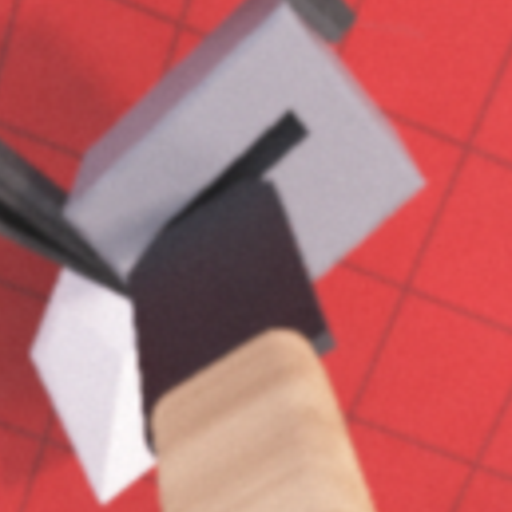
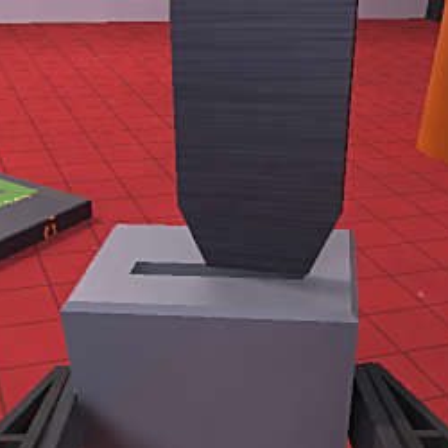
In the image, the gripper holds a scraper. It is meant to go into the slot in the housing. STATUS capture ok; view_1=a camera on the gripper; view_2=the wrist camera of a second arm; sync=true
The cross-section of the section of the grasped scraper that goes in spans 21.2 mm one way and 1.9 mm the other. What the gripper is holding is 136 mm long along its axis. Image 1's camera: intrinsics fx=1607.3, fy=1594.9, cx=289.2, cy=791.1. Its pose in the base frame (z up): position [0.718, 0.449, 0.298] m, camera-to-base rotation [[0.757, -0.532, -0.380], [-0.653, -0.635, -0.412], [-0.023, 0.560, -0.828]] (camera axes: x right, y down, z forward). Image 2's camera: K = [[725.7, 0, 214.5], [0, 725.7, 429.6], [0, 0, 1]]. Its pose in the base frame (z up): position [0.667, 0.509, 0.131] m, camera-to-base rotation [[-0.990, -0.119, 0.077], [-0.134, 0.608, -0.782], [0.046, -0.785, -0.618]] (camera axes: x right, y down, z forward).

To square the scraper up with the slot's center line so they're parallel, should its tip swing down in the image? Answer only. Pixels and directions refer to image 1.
yes
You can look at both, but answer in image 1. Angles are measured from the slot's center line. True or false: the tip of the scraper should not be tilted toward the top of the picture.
True
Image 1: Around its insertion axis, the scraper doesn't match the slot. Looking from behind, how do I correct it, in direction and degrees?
Counter-clockwise by 9.5°
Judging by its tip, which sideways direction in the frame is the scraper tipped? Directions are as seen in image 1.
Left
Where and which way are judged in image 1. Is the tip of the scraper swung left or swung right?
It's swung left.
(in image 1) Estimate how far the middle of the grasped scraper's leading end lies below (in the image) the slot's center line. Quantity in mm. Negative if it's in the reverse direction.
3
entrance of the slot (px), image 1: (230, 184)
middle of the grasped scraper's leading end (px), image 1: (198, 213)
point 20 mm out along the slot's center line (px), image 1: (232, 219)
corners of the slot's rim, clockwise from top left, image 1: (152, 235), (290, 107), (311, 133), (174, 259)
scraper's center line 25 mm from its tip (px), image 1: (212, 277)
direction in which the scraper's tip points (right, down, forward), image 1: [-0.11, -0.59, 0.80]
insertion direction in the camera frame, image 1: [-0.04, -0.52, 0.85]
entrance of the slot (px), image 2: (217, 270)
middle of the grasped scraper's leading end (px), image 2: (257, 269)
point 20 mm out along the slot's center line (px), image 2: (212, 112)
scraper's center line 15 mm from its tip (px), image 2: (259, 150)
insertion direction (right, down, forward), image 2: [0.03, 0.80, 0.60]
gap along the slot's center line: 0 mm
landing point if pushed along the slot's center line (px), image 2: (257, 272)
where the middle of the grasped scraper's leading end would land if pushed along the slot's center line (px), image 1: (198, 213)
